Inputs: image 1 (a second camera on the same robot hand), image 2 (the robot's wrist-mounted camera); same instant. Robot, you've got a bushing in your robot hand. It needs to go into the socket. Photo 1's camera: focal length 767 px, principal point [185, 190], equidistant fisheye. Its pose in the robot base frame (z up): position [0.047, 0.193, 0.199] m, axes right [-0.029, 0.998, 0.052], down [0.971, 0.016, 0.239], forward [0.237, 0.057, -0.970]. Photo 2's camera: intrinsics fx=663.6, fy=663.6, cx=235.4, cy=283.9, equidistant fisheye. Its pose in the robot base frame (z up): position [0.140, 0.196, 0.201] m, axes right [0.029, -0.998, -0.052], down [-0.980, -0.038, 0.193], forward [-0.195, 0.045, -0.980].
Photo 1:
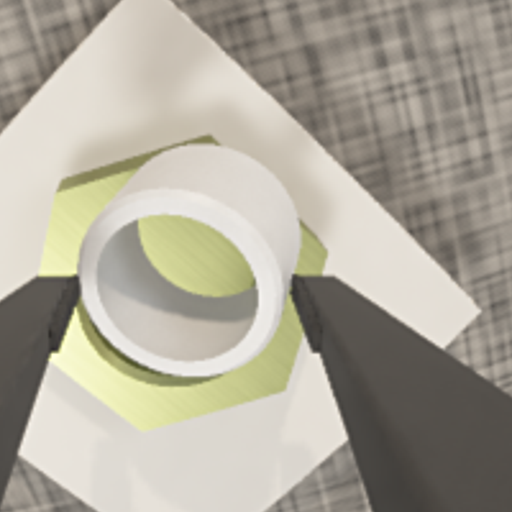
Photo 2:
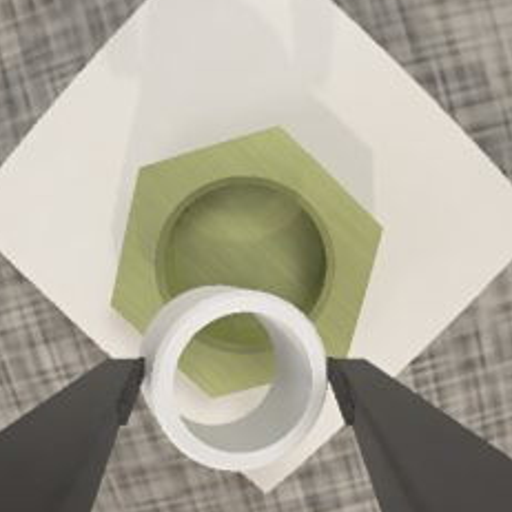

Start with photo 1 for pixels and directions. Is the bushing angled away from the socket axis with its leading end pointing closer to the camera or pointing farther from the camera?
closer
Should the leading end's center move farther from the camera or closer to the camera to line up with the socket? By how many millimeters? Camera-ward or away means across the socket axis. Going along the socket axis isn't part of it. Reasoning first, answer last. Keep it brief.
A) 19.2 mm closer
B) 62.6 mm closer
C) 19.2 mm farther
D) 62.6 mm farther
Leading end at [207, 232], socket at [176, 298]
Gap along the axis ≈ 16.0 mm
Pushed straight in, it lands at [202, 211]
Its miss has a component of 81.6 px closer to the camera
Scale that way ≈ 4.26 px/mm
Offset = 81.6 / 4.26 = 19.2 mm
Answer: C
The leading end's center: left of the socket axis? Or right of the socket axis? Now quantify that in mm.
9.0 mm right
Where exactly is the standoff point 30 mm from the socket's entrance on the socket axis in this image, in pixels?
[182, 357]
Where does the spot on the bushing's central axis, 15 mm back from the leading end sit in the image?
[188, 267]
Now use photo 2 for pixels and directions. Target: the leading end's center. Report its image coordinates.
[216, 364]
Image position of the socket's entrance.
[244, 267]
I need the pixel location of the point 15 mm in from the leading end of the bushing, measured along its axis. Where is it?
[233, 375]
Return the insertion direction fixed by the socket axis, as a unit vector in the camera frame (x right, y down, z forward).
[0.05, -0.19, 0.98]
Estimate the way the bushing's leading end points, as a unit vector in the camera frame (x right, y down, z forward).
[-0.26, -0.04, 0.97]
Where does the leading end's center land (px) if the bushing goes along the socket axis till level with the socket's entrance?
[221, 345]
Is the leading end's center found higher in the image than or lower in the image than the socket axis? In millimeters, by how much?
20.4 mm lower
